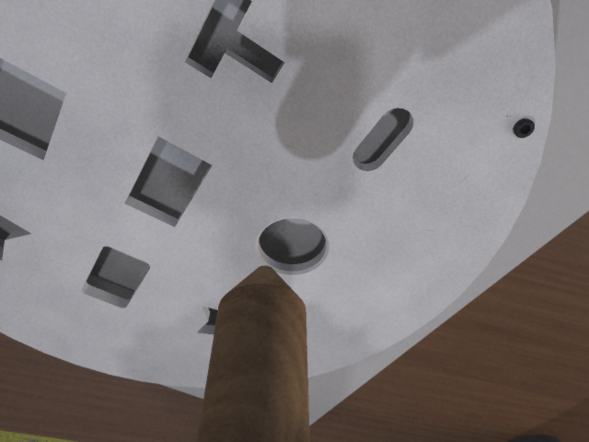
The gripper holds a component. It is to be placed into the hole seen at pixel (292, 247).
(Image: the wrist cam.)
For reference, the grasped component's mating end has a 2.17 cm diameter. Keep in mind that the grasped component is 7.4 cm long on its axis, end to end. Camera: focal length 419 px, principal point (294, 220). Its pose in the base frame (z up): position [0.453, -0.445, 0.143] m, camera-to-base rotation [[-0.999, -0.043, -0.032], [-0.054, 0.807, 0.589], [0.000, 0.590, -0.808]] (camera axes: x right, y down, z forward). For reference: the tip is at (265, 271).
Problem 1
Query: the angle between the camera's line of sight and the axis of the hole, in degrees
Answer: 40
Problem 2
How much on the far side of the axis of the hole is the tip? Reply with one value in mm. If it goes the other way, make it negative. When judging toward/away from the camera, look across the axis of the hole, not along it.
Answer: -18.7
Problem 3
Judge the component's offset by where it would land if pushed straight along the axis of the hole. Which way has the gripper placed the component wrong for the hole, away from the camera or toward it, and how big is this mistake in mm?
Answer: Toward the camera, 18.7 mm.
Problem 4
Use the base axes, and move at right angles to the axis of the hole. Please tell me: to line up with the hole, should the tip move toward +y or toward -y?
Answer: +y
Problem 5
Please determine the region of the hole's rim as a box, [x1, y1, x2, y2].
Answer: [258, 220, 326, 273]
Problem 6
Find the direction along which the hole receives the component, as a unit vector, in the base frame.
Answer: [0.00, 0.00, -1.00]
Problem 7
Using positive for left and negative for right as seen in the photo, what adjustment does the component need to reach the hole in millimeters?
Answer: -8.1 mm
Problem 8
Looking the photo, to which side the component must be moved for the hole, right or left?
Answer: Right
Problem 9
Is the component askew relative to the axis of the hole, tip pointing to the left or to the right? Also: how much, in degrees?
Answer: 0 degrees
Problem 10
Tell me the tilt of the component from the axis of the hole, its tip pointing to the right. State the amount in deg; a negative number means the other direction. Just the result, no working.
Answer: 0
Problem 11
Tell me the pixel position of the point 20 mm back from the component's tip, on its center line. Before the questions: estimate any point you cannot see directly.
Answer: (260, 336)
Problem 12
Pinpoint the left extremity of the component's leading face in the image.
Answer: (255, 271)
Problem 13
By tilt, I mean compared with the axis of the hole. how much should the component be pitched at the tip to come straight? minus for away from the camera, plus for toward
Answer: -6°
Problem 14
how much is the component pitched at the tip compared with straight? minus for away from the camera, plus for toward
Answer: +6°
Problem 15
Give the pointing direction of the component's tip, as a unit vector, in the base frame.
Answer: [0.01, -0.10, -0.99]
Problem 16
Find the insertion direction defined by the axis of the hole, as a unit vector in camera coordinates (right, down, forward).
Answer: [0.00, -0.59, 0.81]
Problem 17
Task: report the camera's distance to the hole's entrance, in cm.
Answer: 15.1 cm
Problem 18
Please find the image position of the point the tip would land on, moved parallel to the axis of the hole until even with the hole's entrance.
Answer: (270, 203)
